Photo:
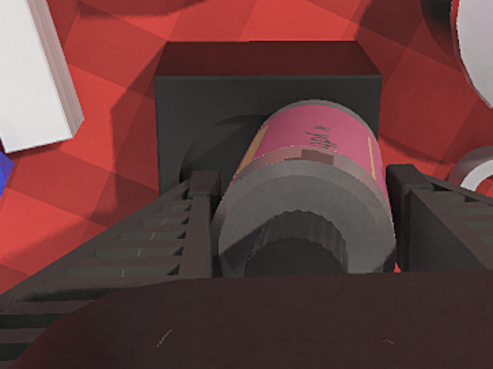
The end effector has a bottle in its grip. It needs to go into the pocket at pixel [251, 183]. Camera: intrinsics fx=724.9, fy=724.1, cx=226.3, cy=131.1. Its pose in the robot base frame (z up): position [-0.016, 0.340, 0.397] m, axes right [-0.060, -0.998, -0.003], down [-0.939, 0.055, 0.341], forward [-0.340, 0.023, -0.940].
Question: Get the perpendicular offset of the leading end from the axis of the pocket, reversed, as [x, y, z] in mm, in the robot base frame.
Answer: [-9.5, 15.3, 0.0]

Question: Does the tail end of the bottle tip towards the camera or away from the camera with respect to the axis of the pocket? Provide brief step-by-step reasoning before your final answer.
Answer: If it were straight, the bottle would be seen about 23° from end-on
It's seen about 15° from end-on
Its tail end leans 23 - 15 = 8° towards the camera, so its leading end points away from the camera
So: Towards

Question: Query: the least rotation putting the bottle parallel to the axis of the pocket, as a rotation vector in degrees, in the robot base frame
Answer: [9, -7, 0]

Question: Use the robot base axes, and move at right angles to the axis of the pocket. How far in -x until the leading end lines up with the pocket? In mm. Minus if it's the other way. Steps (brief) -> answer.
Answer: Move right ≈ -16.4 mm, along [0.13, -0.99, 0.00]
Move away from the camera ≈ 7.5 mm, along [-0.99, -0.13, 0.00]
x: -16.4 × 0.13 + 7.5 × -0.99 = -9.6 mm
So: 9.6

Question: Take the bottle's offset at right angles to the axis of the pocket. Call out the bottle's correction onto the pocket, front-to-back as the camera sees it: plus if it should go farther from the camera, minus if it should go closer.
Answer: +7.5 mm

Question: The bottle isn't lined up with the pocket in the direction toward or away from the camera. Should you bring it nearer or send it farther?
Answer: Farther

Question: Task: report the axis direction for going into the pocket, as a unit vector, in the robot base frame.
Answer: [0.00, 0.00, -1.00]

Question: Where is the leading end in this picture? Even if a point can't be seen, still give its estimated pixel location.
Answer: (314, 161)

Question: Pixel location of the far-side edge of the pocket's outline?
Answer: (264, 246)

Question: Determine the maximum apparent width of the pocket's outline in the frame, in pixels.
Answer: 145 px

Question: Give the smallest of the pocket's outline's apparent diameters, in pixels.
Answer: 132 px

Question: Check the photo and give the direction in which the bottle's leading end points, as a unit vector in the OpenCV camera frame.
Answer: [0.16, -0.22, 0.96]

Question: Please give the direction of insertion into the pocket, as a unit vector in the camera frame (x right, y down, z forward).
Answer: [0.00, -0.34, 0.94]

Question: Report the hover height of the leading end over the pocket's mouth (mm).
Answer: 10.5 mm

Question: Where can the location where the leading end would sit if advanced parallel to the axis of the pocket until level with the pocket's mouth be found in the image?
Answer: (310, 146)

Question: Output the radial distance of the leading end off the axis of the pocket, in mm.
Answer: 18.0 mm
